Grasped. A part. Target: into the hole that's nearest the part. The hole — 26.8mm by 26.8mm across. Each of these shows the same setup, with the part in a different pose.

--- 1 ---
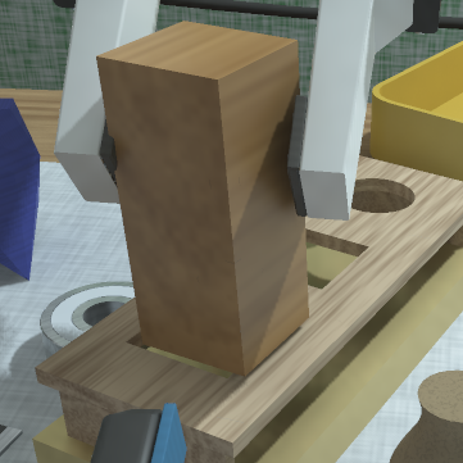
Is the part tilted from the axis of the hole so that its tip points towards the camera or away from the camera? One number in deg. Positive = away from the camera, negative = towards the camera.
-1
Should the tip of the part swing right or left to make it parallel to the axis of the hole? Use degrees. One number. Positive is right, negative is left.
-2
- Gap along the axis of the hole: 2 mm

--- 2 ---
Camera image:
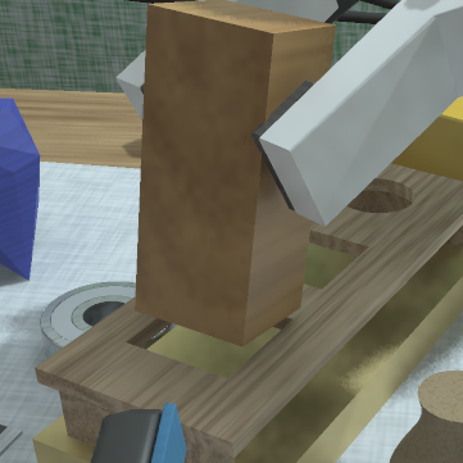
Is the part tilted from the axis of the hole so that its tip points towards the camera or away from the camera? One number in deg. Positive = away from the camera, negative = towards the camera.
-8
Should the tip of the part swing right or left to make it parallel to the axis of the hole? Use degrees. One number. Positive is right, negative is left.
8
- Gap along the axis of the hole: 6 mm

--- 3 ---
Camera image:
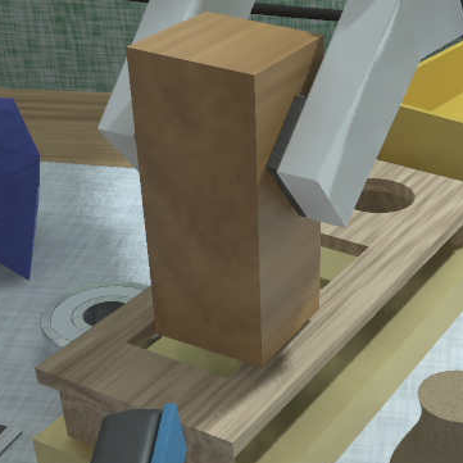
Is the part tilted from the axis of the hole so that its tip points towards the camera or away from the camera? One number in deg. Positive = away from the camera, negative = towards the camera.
0
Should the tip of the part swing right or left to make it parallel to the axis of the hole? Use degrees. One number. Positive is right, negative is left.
1
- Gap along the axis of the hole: 3 mm

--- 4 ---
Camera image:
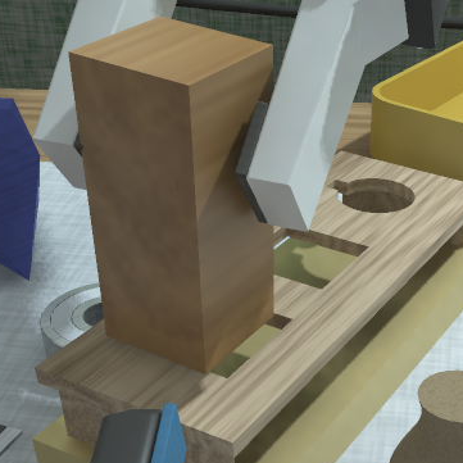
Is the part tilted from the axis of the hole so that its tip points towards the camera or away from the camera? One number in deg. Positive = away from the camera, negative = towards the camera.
1
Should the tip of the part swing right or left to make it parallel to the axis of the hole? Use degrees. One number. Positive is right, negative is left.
1
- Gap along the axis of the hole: 1 mm

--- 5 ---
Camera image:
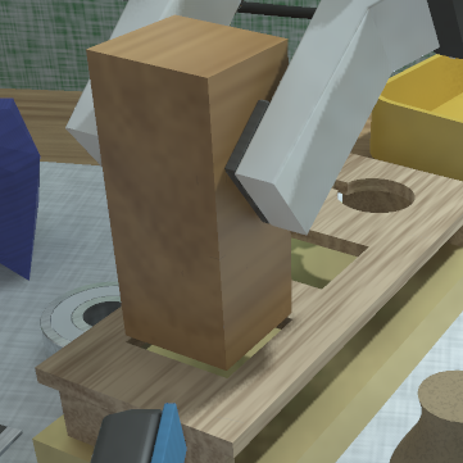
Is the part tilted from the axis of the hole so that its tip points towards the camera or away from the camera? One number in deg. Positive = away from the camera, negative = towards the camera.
0
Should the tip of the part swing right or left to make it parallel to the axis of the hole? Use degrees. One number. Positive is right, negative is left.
0
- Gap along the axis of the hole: 2 mm

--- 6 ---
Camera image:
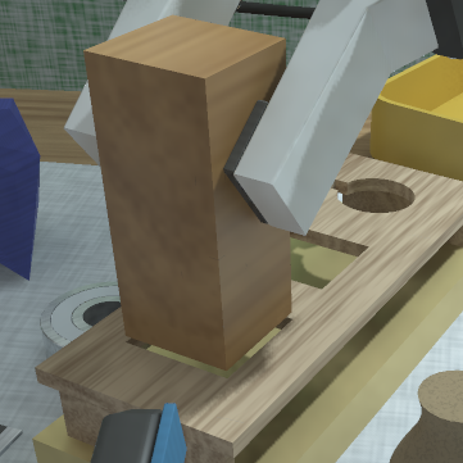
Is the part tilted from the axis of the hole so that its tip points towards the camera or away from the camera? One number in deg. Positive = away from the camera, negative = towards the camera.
0
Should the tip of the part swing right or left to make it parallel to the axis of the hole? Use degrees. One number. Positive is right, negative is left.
0
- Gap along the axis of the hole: 2 mm

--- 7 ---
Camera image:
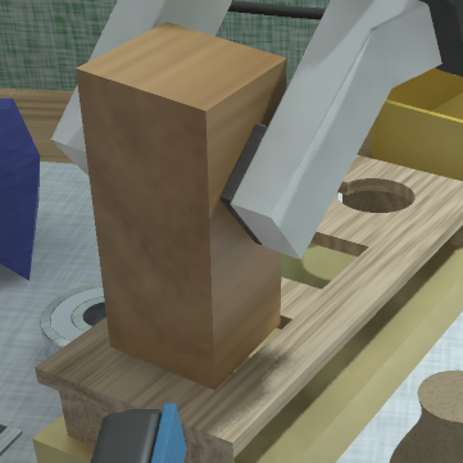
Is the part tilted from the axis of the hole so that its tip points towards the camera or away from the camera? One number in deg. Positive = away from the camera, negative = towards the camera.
5
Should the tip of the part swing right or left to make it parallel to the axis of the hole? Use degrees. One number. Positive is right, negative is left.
2
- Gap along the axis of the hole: 2 mm

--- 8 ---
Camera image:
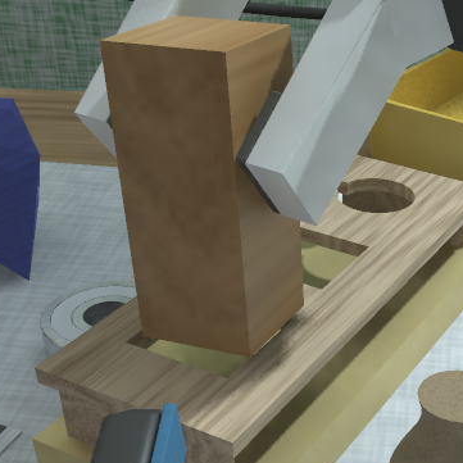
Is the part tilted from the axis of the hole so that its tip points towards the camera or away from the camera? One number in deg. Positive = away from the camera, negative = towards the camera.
-6
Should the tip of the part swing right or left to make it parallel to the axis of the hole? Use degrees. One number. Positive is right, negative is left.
-2
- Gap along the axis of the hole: 2 mm
